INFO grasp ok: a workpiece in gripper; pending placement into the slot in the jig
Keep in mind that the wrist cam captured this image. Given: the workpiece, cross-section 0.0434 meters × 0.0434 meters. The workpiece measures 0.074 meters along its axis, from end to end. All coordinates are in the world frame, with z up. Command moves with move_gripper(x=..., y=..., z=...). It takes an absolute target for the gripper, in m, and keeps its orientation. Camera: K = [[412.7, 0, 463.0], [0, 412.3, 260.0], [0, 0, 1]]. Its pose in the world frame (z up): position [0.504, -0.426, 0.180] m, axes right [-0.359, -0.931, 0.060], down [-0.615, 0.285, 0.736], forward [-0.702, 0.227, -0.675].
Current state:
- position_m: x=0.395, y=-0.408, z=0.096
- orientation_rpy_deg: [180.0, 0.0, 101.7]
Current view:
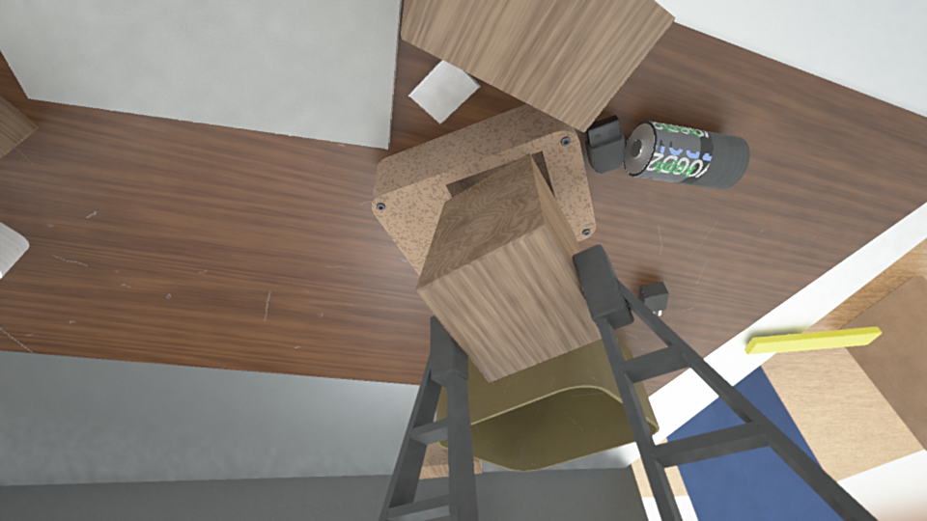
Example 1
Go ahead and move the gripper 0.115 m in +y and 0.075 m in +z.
move_gripper(x=0.395, y=-0.293, z=0.171)
